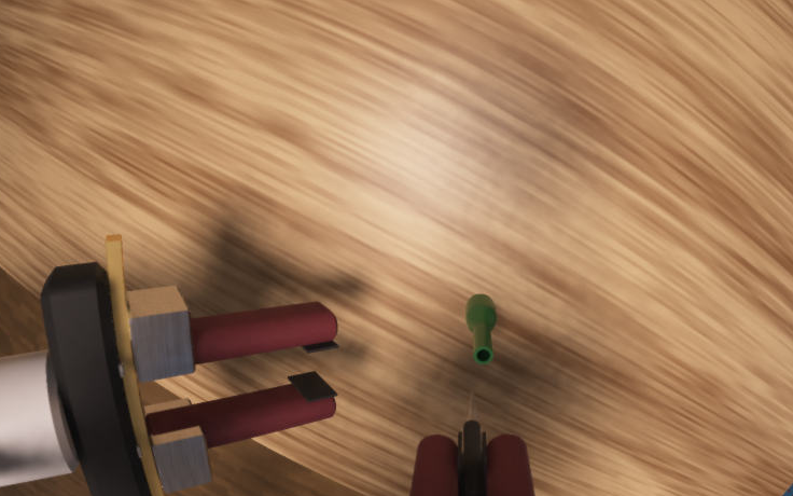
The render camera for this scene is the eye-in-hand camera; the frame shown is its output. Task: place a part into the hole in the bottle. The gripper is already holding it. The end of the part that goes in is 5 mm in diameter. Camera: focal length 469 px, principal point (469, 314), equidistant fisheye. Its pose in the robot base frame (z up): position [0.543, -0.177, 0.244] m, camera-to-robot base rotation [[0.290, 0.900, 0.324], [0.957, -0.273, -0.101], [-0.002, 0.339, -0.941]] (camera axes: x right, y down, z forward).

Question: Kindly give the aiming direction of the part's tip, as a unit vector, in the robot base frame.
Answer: [0.00, 0.00, -1.00]
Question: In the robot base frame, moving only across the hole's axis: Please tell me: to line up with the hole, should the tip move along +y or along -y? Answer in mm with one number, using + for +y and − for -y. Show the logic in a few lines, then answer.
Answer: Move right ≈ 5.4 mm, along [0.26, 0.97, 0.00]
Move to the far side ≈ -14.3 mm, along [0.97, -0.26, 0.00]
y: 5.4 × 0.97 + -14.3 × -0.26 = 9.0 mm
Answer: 9.0
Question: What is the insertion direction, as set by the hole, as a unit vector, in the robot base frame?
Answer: [0.00, 0.00, -1.00]
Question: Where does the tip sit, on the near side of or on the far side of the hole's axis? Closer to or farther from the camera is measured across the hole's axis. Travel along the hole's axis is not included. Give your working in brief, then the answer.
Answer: Tip at (471, 392), hole at (483, 355)
Gap along the axis ≈ 6.4 mm
Pushed straight in, it lands at (471, 385)
Its miss has a component of 29.4 px to the far side
Scale that way ≈ 2.06 px/mm
Offset = 29.4 / 2.06 = 14.3 mm
Answer: Far side
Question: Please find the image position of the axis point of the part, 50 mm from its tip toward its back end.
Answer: (472, 464)
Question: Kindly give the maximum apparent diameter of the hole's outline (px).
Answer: 13 px
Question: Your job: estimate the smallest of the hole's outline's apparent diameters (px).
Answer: 12 px
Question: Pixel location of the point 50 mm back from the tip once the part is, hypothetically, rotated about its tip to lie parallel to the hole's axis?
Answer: (472, 464)
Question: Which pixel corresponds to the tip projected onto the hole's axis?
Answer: (483, 362)
